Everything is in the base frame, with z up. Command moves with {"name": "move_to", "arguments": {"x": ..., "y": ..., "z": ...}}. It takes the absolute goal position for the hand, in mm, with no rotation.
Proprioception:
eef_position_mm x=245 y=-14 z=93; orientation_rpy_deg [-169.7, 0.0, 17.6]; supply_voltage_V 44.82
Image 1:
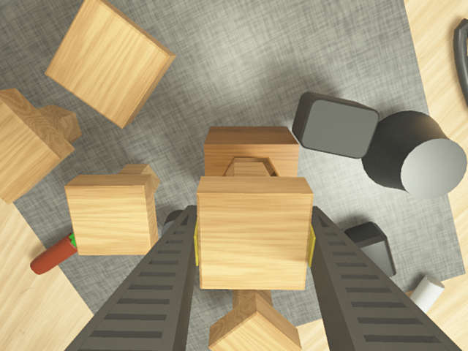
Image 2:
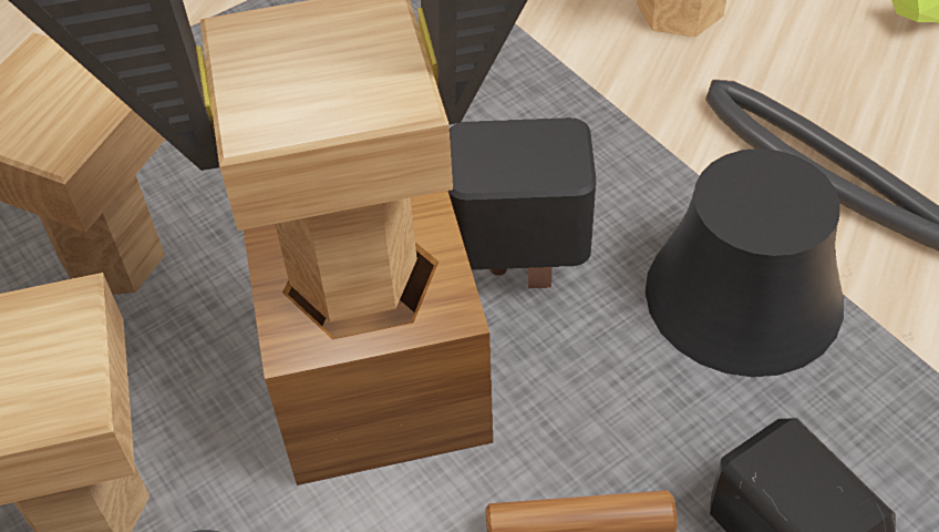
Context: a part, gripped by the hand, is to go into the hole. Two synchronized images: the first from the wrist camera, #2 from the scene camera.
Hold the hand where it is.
{"name": "move_to", "arguments": {"x": 245, "y": -14, "z": 93}}
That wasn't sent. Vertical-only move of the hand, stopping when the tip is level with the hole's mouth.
{"name": "move_to", "arguments": {"x": 245, "y": -14, "z": 91}}
